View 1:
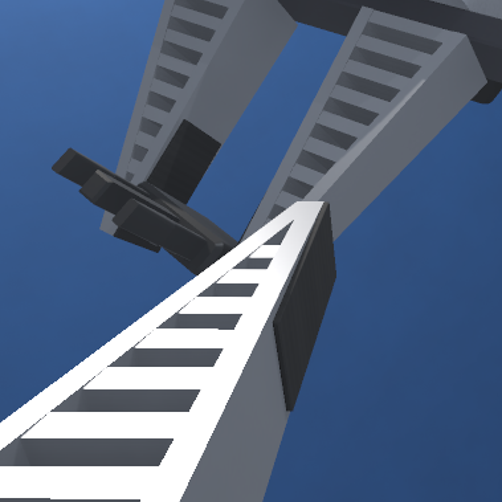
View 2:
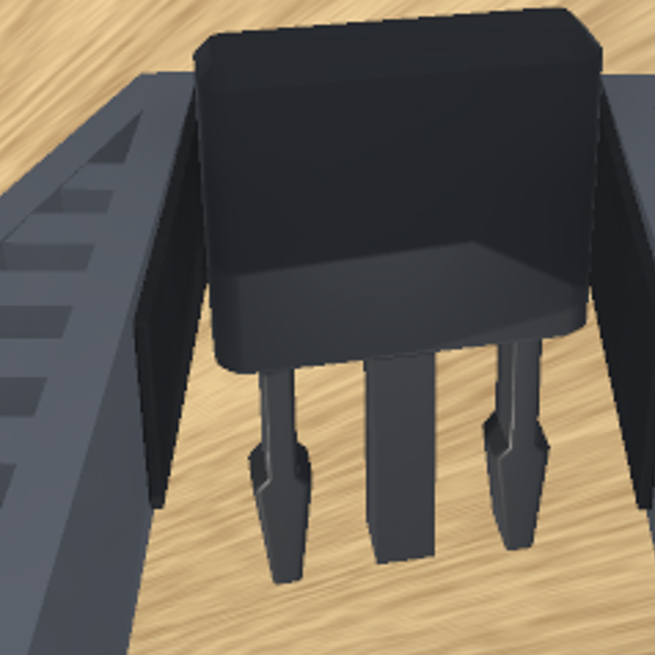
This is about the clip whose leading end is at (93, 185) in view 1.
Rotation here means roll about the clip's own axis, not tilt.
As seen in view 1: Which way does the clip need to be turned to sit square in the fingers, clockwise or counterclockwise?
Counterclockwise
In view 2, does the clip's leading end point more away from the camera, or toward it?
Away
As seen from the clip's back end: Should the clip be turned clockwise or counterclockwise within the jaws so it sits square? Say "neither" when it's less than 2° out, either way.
Clockwise
